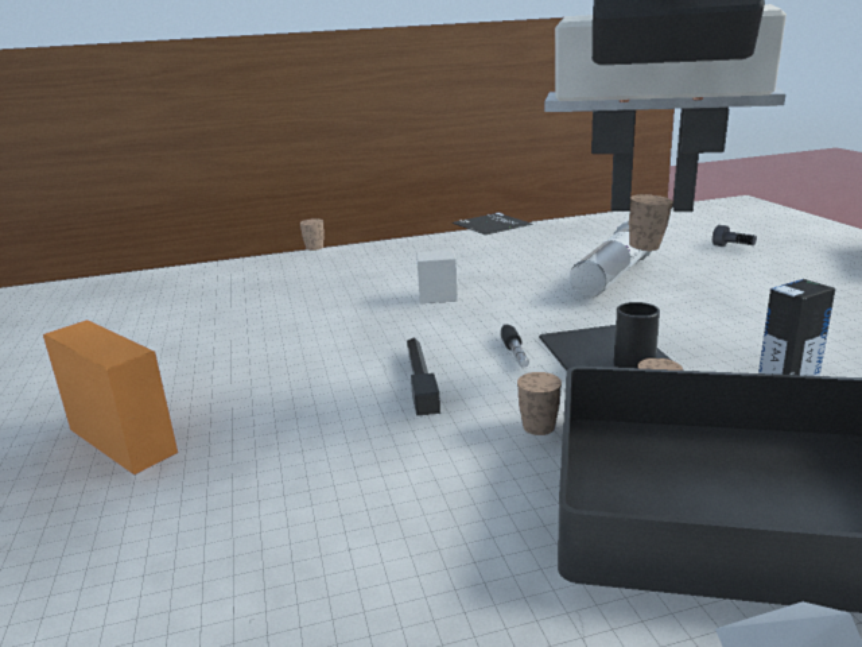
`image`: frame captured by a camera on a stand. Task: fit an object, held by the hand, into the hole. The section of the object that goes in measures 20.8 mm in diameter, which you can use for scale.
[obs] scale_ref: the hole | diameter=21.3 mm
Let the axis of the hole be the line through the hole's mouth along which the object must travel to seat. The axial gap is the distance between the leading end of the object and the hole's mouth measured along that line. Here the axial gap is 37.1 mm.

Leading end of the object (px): [644, 246]
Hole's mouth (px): [638, 309]
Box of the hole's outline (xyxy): [619, 302, 657, 316]
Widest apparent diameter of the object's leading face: 30 px
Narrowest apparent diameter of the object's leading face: 8 px
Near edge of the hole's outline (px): [637, 316]
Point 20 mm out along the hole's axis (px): [640, 276]
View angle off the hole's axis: 68 deg
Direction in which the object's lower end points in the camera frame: [-0.04, 0.91, 0.41]
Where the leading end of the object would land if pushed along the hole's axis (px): [639, 308]
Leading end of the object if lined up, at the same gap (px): [642, 246]

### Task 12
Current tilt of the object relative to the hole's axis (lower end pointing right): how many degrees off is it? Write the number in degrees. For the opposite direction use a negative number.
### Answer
-5

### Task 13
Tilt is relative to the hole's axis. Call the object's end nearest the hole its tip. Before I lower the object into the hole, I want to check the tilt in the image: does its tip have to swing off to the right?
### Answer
Yes
